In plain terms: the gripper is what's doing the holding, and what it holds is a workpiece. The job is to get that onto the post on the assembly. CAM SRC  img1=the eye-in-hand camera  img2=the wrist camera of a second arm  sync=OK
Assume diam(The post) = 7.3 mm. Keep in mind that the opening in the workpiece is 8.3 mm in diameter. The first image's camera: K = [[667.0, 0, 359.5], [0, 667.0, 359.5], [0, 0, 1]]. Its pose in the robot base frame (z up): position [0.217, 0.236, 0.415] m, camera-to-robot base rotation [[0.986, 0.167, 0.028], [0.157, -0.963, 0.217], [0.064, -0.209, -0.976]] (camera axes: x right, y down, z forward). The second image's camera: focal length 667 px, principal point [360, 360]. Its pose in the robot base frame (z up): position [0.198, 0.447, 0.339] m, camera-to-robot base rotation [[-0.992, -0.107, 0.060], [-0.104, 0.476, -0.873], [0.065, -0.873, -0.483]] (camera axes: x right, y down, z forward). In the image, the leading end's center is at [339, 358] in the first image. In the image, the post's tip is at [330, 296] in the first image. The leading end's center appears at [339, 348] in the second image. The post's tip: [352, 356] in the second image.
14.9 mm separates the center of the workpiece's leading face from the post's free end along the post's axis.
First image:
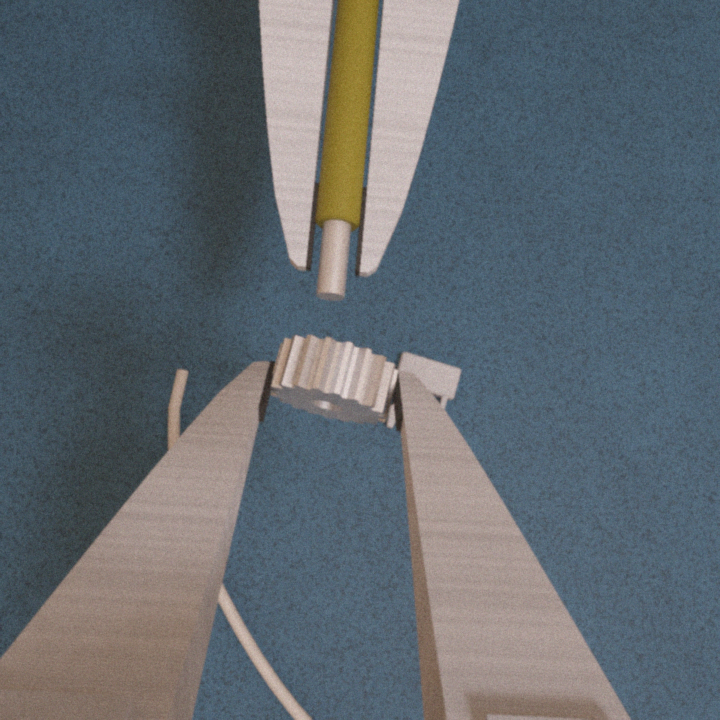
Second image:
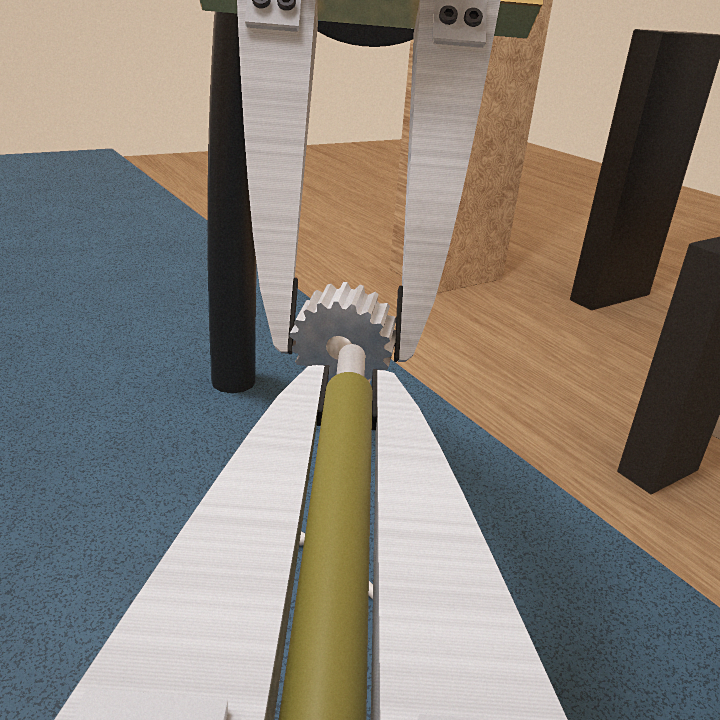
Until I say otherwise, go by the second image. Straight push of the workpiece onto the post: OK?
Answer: Not yet. Tilt the workpiece's rear end 9° to the left and 6° further from the camera, pivoting on its leading end. Move the workpiece 3.7 mm to the right and 5.4 mm nearer to the camera. Then slide it straight on.
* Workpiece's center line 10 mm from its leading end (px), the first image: [330, 395]
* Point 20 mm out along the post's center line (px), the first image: [323, 373]
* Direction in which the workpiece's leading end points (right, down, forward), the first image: [0.23, -0.93, 0.29]
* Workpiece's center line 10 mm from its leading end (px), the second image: [346, 331]
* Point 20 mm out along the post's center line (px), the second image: [354, 325]
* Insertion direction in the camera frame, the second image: [-0.03, 0.46, -0.89]
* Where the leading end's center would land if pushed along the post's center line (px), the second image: [337, 371]
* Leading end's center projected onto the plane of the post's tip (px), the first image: [344, 303]
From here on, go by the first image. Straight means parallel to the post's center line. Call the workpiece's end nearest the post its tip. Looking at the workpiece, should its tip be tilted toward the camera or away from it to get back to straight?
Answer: toward
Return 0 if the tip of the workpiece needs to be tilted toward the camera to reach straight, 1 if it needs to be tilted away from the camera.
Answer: 0
